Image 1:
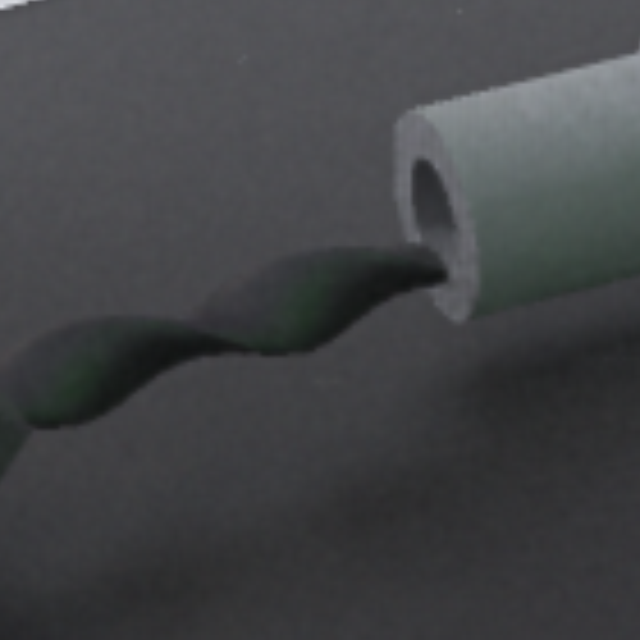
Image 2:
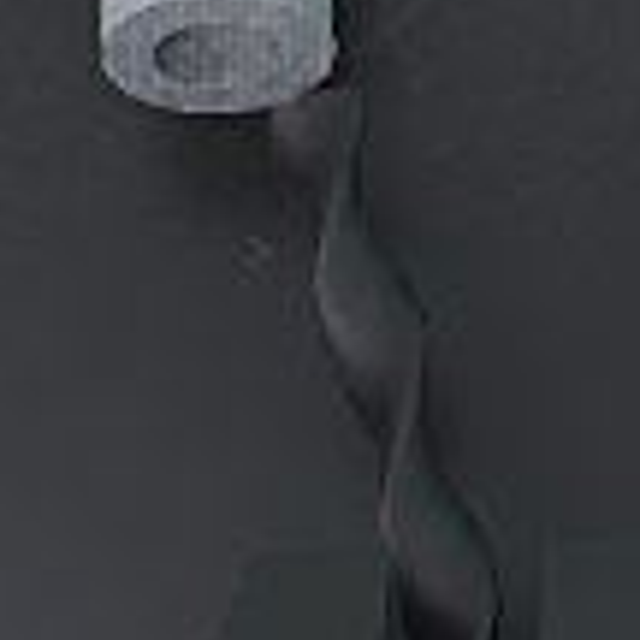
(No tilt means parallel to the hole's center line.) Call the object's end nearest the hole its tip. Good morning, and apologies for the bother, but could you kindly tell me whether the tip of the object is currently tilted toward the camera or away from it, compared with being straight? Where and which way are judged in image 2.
Away
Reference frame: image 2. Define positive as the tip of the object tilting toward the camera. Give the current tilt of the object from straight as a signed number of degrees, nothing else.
-2
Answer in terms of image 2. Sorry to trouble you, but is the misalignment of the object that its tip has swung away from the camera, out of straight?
Yes
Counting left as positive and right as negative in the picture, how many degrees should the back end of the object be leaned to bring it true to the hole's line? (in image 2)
11°
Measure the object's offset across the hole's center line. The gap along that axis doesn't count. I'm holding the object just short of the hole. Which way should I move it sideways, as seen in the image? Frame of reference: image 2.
Left.
